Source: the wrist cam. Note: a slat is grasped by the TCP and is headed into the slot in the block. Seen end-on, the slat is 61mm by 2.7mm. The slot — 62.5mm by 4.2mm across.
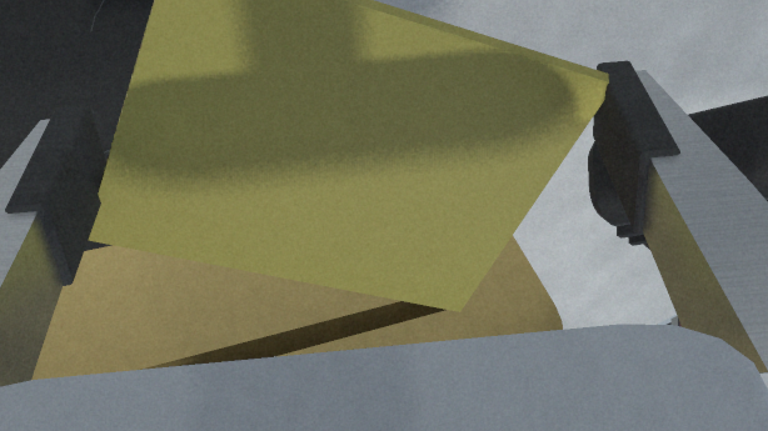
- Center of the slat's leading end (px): (285, 273)
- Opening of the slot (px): (276, 344)
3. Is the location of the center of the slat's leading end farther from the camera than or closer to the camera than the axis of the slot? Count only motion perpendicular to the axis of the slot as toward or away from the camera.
Farther
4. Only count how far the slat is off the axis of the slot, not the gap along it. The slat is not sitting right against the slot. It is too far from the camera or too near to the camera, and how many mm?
Too far from the camera, by 2.6 mm.
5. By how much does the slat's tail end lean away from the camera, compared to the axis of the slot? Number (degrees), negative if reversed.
+6
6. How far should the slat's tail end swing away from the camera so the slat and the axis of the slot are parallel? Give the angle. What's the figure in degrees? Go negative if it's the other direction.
-6
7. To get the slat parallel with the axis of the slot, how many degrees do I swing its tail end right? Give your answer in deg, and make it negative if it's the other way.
-14
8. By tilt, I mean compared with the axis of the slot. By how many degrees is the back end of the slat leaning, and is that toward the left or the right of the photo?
14°, toward the right.
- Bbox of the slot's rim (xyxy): [79, 291, 447, 408]
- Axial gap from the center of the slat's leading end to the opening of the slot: 16.5 mm
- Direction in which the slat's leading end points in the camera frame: [-0.41, 0.72, 0.56]
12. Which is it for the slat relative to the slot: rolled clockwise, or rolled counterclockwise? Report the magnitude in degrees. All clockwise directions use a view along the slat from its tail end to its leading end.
18 degrees clockwise
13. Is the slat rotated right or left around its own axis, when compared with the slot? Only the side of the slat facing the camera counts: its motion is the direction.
Left
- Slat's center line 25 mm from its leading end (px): (341, 160)
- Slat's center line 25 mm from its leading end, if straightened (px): (297, 163)
